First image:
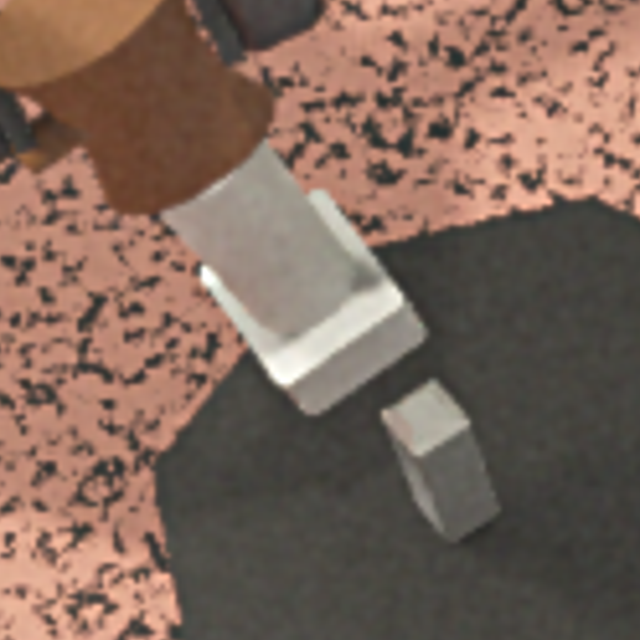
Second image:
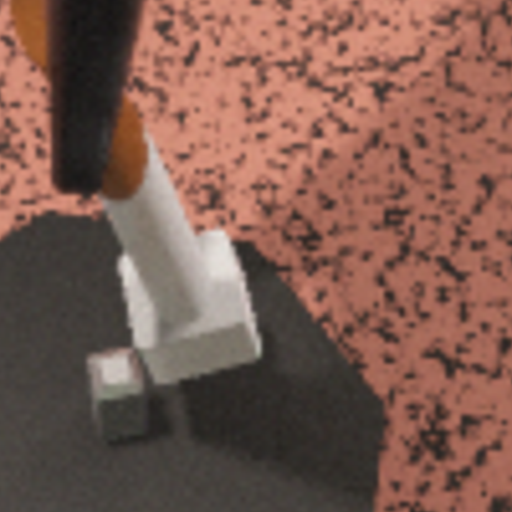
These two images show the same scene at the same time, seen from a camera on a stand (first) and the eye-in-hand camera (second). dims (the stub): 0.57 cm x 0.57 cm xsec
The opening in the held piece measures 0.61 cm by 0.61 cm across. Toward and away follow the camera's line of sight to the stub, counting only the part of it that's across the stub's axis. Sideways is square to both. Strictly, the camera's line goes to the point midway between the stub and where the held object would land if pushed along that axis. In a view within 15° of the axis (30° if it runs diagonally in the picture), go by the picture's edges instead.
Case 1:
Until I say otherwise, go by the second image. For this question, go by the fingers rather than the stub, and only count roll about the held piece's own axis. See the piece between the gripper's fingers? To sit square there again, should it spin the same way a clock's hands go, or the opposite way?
It should spin the same way as a clock's hands, by 10°.
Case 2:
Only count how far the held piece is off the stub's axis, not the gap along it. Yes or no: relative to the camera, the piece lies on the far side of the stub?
Yes
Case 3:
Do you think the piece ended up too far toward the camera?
No
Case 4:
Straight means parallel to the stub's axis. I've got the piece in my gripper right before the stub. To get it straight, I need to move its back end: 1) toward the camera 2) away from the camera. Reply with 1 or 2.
1
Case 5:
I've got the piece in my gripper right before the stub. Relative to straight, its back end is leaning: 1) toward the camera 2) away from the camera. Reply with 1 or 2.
2
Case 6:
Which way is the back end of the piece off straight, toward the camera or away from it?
Away from the camera, by 7°.
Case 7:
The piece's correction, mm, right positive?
-9.5 mm
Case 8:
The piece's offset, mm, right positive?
9.5 mm
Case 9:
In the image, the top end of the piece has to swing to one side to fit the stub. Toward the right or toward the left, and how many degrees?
Toward the right, 14°
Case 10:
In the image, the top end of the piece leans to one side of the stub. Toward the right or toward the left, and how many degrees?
Toward the left, 14°
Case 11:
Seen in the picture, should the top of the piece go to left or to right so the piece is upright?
right
